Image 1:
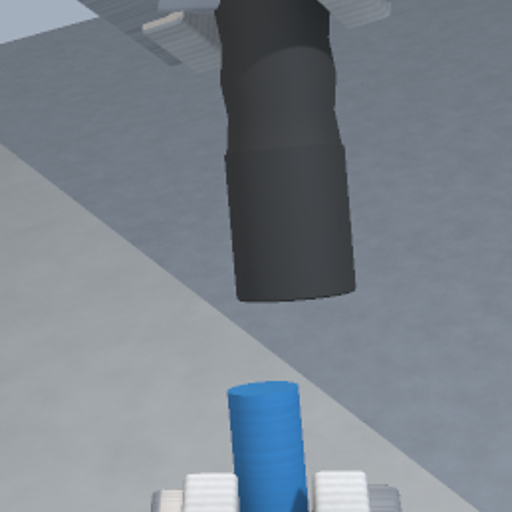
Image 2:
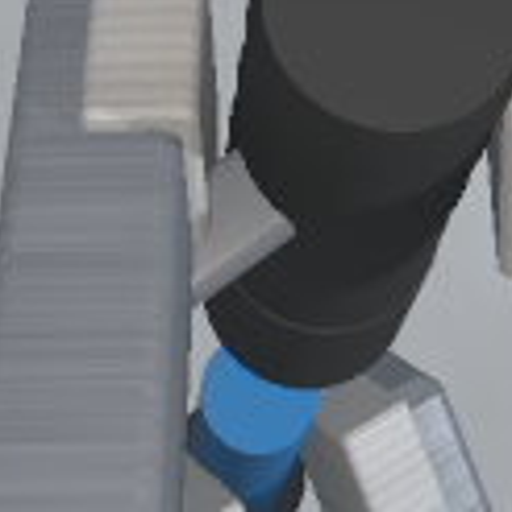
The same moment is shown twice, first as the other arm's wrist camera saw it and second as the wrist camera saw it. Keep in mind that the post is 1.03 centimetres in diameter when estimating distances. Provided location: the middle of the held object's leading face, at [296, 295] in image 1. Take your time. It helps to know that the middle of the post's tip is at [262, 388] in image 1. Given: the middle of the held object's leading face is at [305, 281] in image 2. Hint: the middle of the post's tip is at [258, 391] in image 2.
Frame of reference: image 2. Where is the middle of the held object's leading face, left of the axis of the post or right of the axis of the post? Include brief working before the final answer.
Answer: Leading end at [305, 281], post at [258, 391]
Gap along the axis ≈ 12.5 mm
Pushed straight on, it lands at [294, 315]
Its miss has a component of 35.3 px right
Scale that way ≈ 11.3 px/mm
Offset = 35.3 / 11.3 = 3.1 mm
Answer: right

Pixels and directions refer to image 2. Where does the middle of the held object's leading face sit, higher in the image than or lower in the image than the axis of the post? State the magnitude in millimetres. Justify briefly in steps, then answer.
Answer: Leading end at [305, 281], post at [258, 391]
Gap along the axis ≈ 12.5 mm
Pushed straight on, it lands at [294, 315]
Its miss has a component of 77.1 px up in the image
Scale that way ≈ 11.83 px/mm
Offset = 77.1 / 11.83 = 6.5 mm
Answer: 6.5 mm higher

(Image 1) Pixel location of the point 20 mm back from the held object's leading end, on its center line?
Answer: [284, 158]

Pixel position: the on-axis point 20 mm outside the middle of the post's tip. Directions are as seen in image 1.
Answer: [250, 249]

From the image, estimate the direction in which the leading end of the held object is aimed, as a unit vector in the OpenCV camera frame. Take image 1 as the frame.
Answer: [0.09, 0.99, 0.06]

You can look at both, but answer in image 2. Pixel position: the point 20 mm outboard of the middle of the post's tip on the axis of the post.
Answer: [273, 342]

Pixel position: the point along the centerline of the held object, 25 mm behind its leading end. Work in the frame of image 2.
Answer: [331, 200]

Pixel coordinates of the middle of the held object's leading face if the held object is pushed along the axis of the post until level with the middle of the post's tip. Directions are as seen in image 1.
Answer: [303, 379]

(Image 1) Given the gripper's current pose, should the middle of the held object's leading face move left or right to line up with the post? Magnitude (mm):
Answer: 6.0 mm left

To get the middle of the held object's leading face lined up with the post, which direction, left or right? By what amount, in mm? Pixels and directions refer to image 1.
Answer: 6.0 mm left
